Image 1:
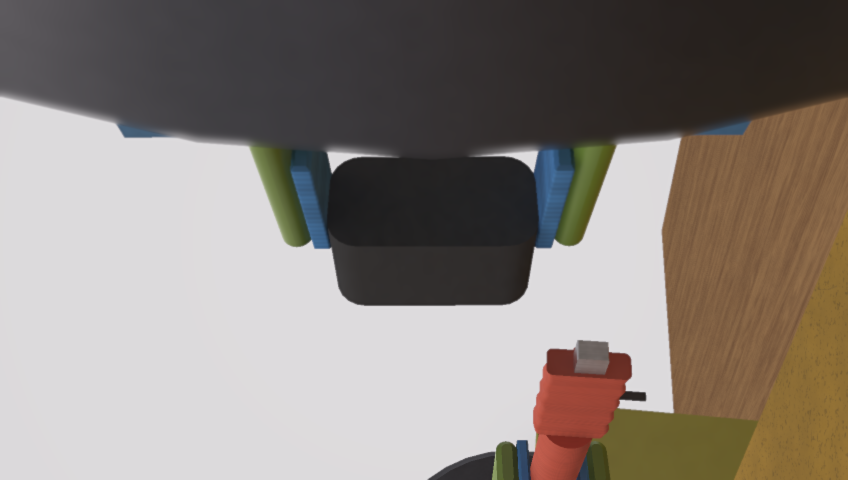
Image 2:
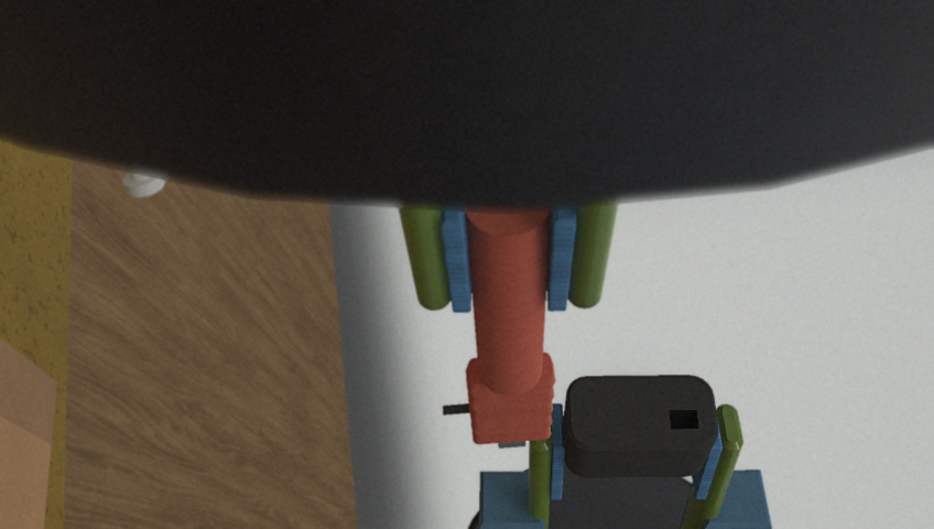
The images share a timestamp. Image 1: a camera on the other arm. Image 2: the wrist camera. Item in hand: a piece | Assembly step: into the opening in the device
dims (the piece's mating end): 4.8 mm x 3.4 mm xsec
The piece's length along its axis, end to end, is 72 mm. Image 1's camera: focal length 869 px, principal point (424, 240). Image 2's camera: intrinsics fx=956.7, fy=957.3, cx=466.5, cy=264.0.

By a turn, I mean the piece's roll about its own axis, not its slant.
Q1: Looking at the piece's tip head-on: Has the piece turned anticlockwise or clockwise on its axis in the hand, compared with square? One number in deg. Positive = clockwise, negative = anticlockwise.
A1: 4

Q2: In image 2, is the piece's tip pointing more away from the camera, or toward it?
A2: Away
